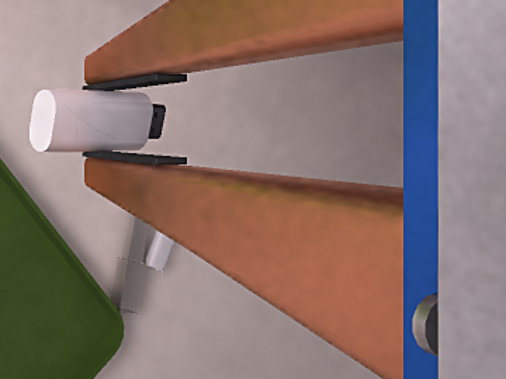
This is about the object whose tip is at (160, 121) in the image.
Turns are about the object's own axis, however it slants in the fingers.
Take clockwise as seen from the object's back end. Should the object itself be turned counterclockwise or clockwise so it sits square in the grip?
counterclockwise

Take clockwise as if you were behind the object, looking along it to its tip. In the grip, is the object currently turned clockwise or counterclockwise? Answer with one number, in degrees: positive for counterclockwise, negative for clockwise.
-14

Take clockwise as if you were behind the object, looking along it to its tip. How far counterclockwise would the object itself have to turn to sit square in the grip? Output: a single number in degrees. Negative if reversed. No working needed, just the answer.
14
